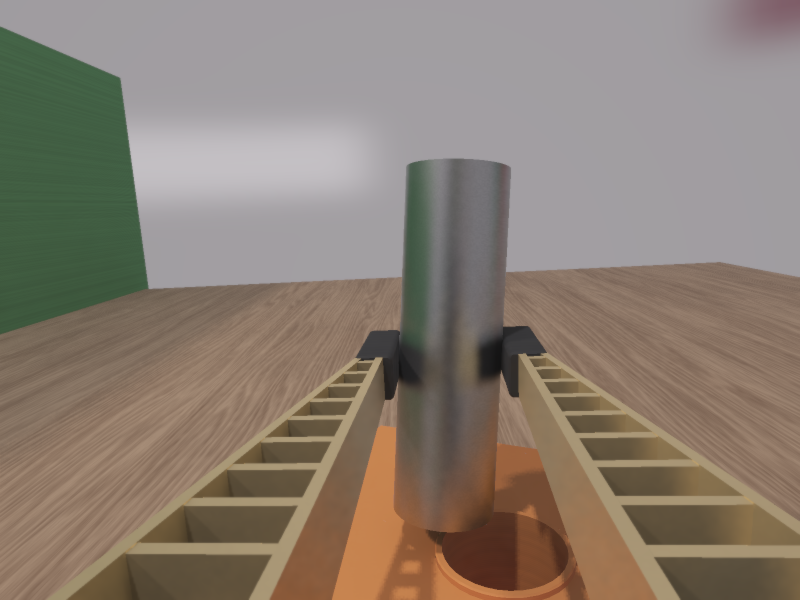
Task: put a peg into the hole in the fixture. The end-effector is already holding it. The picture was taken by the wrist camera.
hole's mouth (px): (503, 546)
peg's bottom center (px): (443, 507)
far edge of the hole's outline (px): (499, 511)
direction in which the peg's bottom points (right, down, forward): [-0.04, 1.00, 0.07]
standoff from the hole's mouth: 0.006 m
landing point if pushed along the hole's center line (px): (443, 528)
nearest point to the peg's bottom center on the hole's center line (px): (503, 524)
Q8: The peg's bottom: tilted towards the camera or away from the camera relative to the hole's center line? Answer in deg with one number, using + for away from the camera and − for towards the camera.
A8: -7
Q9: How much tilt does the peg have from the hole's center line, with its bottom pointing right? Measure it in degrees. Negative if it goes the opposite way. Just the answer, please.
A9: -4
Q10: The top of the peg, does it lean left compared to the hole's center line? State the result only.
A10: no
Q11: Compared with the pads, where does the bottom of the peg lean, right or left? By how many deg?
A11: left, 5 degrees
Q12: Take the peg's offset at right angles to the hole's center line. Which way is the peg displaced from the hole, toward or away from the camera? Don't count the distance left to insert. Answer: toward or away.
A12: away
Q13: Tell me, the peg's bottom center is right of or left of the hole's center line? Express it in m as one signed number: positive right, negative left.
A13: -0.016
